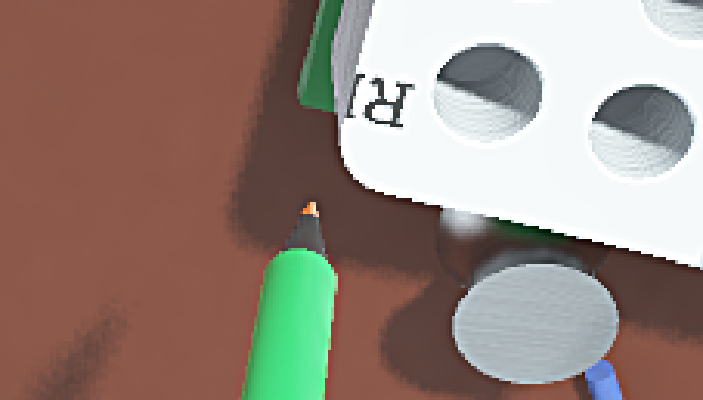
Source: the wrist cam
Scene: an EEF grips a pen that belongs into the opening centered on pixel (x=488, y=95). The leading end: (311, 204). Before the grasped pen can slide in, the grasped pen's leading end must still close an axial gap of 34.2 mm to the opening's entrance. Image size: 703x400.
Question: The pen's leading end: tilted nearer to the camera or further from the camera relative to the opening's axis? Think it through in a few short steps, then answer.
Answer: If it were straight, the pen would be seen about 30° from end-on
It's seen about 27° from end-on
Its tail end leans 30 - 27 = 3° nearer to the camera, so its leading end points further from the camera
Answer: Further
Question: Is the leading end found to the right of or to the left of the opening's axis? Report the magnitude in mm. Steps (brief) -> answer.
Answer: Leading end at (311, 204), opening at (488, 95)
Gap along the axis ≈ 34.2 mm
Pushed straight in, it lands at (304, 88)
Its miss has a component of 179.1 px to the left
Scale that way ≈ 6.96 px/mm
Offset = 179.1 / 6.96 = 25.7 mm
Answer: 25.7 mm left
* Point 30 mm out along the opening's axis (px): (518, 196)
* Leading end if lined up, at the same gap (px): (522, 212)
